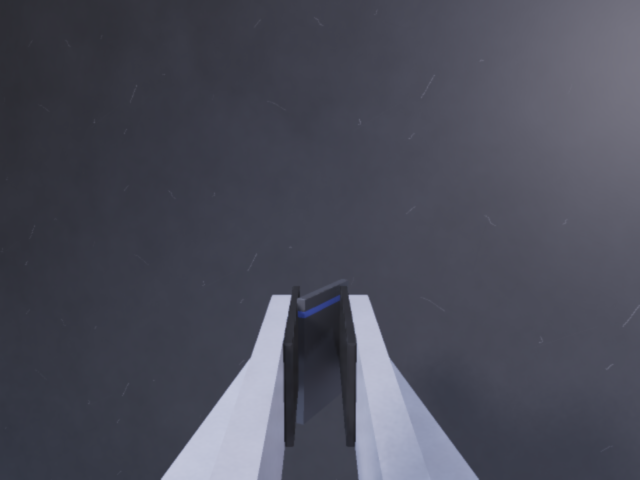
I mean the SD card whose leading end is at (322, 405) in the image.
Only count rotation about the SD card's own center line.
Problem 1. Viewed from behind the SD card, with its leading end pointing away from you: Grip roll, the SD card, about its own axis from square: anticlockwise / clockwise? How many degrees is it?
28° clockwise

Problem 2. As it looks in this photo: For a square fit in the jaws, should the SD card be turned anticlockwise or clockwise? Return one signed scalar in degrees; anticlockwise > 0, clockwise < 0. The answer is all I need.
28
